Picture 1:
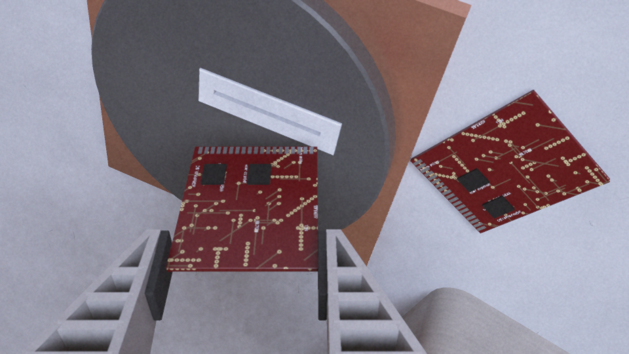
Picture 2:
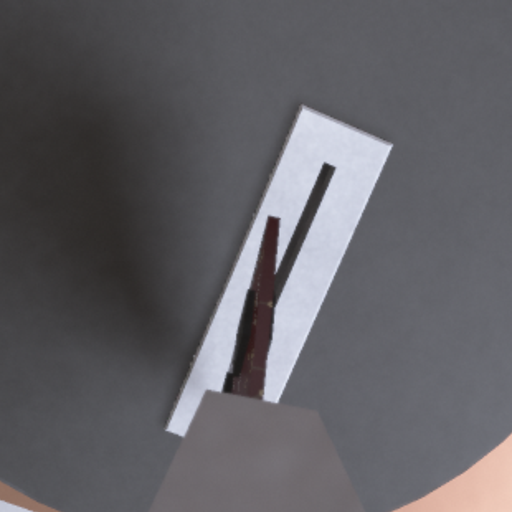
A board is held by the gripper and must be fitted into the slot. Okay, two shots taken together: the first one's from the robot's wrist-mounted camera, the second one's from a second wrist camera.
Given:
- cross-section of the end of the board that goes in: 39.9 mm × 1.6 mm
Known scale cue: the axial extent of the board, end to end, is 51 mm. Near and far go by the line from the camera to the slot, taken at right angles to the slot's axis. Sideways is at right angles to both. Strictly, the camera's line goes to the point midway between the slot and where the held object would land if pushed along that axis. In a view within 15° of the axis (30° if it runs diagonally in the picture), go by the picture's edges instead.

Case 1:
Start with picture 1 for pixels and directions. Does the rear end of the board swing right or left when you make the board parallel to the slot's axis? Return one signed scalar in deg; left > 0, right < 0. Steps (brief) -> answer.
Leading end at (256, 147)
50 mm back along its center line: (242, 268)
If it were straight, that would be at (174, 258)
The difference has a component of 58.8 px right
At about 3.75 px/mm, that's 58.8 / 3.75 = 15.7 mm
Its rear end leans asin(15.7 / 50) = 18° that way, so its leading end points left
=> 18
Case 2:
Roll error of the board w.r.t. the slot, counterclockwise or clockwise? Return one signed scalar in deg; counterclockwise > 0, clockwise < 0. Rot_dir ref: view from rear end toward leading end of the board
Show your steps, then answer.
Across its leading end, its midline runs from (196, 147) to (316, 147)
Matched to the slot, that would run from (195, 139) to (315, 156)
So it's rolled about 10° counterclockwise
=> 10
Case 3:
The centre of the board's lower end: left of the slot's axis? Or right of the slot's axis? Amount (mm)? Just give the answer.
right, 4.4 mm
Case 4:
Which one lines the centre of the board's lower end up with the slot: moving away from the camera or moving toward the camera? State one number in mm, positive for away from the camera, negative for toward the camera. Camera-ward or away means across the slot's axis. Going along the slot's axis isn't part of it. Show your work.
Picture 1: leading end at (256, 147), slot at (266, 112)
Picture 2: leading end at (243, 333), slot at (275, 291)
Let g be the gap along the axis, d the offset away from picture 1's camera, and s the offset to the right in picture 1
s ≈ 4.4 mm
In picture 1 it looks 11.0 mm out along the axis: 0.7 g + 0.72 d - 0.01 s = 11.0
In picture 2 it looks 5.4 mm out along the axis: 0.29 g - 0.71 d + 0.65 s = 5.4
Solving: g = 13.7 mm, d = 2.0 mm
=> -2.0
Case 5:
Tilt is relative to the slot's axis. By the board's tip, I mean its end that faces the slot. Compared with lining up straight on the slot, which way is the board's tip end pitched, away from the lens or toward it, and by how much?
Away from the lens, 12°
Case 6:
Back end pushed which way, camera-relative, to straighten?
Away from the camera.
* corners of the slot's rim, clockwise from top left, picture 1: (213, 89), (320, 132), (319, 136), (213, 94)
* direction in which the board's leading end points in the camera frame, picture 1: [0.00, -0.67, 0.74]
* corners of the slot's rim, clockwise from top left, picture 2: (324, 161), (336, 167), (228, 414), (216, 409)
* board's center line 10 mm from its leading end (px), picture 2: (238, 382)
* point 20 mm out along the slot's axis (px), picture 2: (278, 335)
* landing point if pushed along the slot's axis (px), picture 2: (243, 303)
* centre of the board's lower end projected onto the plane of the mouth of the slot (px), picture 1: (273, 124)
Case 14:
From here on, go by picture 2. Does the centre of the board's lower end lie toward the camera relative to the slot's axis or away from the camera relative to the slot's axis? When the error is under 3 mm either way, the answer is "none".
none
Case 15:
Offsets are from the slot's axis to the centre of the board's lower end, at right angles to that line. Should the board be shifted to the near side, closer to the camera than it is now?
Yes
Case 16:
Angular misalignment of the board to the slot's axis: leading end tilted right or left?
right
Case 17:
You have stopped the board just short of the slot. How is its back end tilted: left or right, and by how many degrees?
Left, 5°
